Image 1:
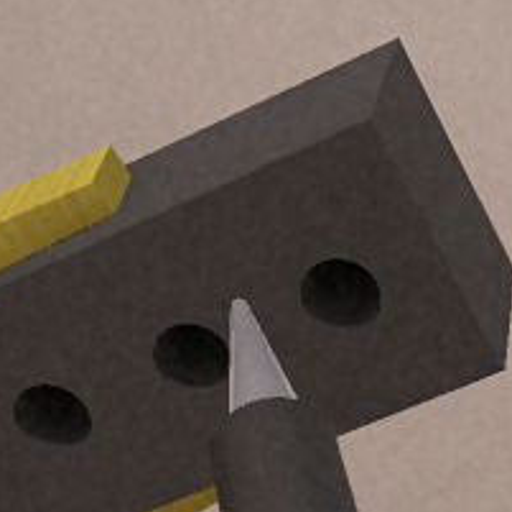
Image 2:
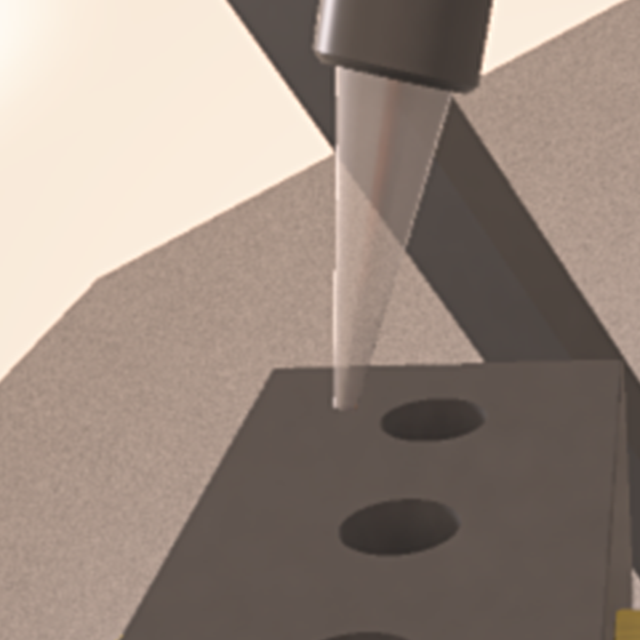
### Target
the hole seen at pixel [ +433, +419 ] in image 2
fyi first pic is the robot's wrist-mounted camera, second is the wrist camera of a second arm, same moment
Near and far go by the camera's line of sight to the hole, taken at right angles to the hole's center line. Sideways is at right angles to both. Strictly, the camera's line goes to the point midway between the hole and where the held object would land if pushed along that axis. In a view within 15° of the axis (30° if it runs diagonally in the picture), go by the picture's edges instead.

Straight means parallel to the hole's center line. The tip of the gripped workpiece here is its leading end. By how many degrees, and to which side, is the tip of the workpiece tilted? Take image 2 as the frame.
16° to the left
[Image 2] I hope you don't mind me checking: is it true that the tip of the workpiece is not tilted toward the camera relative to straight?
No
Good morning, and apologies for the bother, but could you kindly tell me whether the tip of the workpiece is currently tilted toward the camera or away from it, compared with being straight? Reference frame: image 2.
Toward
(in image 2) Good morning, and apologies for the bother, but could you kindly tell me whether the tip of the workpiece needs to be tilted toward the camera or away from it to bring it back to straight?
Away
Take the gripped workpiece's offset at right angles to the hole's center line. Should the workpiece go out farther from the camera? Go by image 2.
Yes
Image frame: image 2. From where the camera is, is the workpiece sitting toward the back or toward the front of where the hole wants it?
front
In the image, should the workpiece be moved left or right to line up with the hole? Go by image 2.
Right
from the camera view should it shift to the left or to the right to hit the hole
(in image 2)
to the right
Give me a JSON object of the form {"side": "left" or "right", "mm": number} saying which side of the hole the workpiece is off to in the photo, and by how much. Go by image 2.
{"side": "left", "mm": 9}
